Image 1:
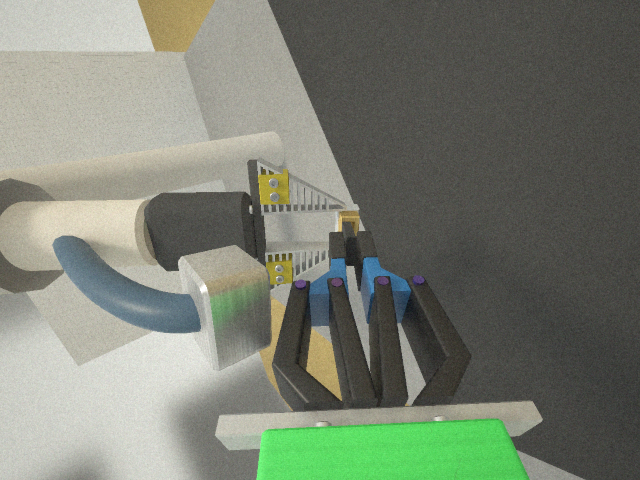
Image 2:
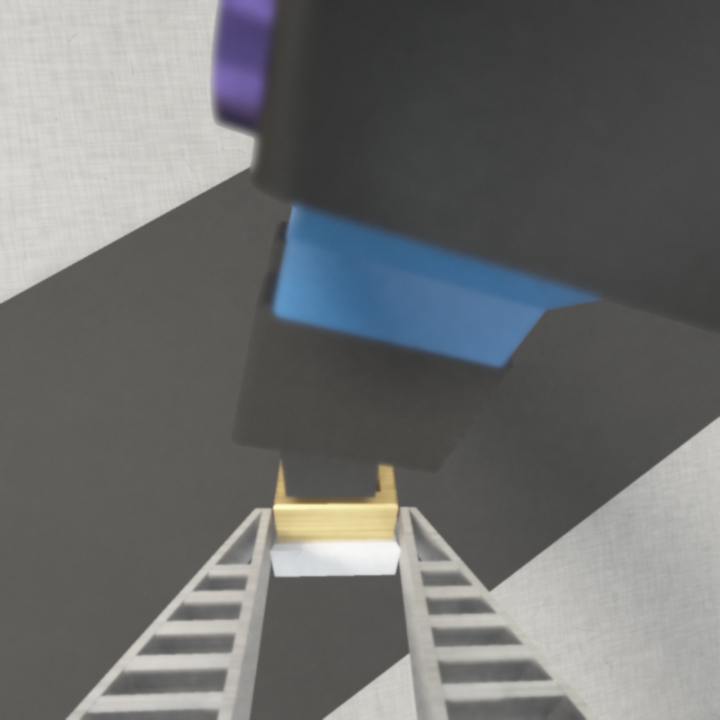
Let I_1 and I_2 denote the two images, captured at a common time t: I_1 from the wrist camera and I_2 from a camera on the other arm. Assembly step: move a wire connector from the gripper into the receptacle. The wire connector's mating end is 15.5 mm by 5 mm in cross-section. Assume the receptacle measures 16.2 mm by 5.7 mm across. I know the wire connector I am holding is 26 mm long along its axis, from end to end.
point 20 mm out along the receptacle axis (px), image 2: (337, 401)
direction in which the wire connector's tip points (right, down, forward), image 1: [-0.04, -0.44, 0.90]
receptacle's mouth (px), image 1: (349, 233)
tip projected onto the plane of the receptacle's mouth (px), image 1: (345, 232)
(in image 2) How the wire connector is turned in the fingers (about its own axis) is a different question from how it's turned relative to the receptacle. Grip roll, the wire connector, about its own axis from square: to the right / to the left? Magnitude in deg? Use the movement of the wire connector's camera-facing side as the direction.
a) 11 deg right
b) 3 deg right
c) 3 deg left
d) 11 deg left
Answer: c
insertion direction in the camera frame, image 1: [-0.04, -0.44, 0.90]
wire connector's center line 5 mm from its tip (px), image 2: (331, 468)
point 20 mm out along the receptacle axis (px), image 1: (354, 246)
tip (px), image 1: (345, 233)
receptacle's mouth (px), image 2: (336, 478)
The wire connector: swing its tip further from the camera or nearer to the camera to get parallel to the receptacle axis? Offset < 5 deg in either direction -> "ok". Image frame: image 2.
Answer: ok
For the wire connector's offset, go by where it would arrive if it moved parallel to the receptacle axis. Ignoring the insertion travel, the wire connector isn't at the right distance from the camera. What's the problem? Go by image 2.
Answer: It's too close to the camera.
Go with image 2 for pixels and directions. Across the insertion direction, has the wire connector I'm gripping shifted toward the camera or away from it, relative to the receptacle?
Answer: It has shifted toward the camera.
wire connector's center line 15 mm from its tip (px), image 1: (348, 243)
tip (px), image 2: (331, 485)
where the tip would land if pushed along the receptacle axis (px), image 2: (331, 492)
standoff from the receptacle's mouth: 2.1 mm
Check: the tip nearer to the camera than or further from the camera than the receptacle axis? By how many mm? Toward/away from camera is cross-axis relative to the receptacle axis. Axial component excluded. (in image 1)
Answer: nearer, 1.8 mm
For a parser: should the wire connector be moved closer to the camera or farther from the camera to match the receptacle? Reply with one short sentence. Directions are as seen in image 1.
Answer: It should be moved farther from the camera.
